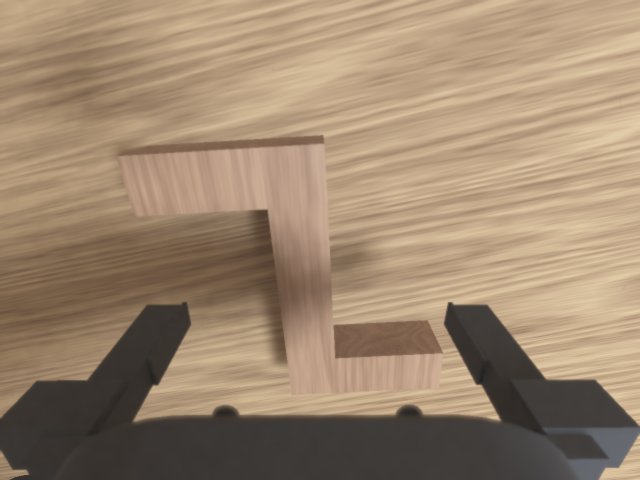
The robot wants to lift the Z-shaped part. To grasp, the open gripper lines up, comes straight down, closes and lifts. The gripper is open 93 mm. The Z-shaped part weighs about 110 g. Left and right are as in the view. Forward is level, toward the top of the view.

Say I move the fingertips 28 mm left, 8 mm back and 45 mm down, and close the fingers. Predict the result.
It's held firmly, and lifts cleanly.

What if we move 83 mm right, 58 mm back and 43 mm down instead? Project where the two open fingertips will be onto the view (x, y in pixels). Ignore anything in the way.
[383, 349] and [549, 349]

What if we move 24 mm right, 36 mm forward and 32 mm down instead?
[261, 190] and [489, 191]

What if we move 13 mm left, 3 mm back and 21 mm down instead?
[178, 287] and [397, 287]

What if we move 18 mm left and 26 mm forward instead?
[120, 248] and [402, 248]

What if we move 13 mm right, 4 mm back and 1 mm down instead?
[227, 321] and [478, 321]

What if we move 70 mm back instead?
[215, 440] and [420, 439]

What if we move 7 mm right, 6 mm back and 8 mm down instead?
[216, 313] and [453, 312]
